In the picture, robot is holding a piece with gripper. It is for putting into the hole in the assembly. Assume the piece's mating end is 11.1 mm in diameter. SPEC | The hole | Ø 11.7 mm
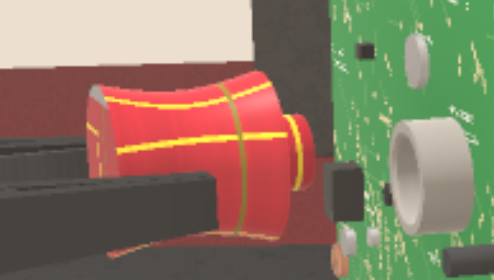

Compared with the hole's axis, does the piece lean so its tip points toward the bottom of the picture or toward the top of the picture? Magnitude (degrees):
1° up
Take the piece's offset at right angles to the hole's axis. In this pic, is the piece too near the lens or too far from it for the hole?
Too far
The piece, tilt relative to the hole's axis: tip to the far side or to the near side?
far side
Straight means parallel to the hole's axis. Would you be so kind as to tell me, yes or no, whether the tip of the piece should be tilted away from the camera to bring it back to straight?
No
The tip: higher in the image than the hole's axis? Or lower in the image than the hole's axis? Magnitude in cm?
0.5 cm higher
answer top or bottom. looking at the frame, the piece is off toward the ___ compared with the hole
top
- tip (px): (303, 151)
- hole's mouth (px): (405, 178)
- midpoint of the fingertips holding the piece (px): (186, 178)
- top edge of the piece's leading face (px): (299, 115)
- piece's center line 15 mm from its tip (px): (204, 161)
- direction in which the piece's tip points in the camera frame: [0.98, -0.09, 0.19]
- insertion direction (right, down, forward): [0.99, -0.07, 0.10]
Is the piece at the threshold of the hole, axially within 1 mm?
no
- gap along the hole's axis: 1.1 cm
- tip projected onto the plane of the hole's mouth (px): (375, 145)
